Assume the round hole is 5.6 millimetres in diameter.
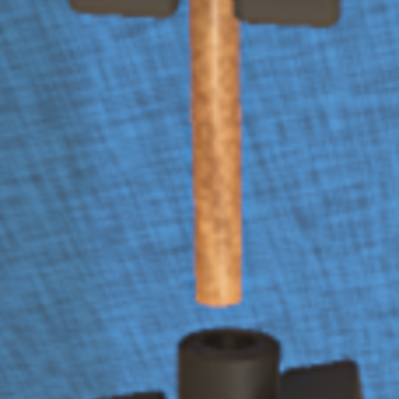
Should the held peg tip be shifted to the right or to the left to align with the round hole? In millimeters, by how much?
right, 1.1 mm
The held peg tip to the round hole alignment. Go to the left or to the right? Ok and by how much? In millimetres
right, 1.1 mm
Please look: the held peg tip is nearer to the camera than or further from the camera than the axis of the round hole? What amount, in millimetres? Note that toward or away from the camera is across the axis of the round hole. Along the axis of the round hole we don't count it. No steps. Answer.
nearer, 0.9 mm
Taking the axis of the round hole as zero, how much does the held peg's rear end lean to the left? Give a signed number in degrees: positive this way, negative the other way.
1
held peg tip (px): x=218, y=299
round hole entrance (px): x=229, y=341
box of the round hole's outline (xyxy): [201, 333, 257, 350]
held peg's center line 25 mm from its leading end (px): x=215, y=29
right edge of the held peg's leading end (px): x=241, y=299
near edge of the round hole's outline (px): x=229, y=350
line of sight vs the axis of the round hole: 72 degrees
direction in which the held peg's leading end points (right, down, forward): [-0.04, 0.94, 0.34]
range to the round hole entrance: 9.5 cm
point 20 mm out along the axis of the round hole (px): x=231, y=138
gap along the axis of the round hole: 4.6 mm
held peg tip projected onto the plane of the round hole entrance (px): x=218, y=343
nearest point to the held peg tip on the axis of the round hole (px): x=229, y=296
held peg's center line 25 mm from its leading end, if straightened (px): x=220, y=30
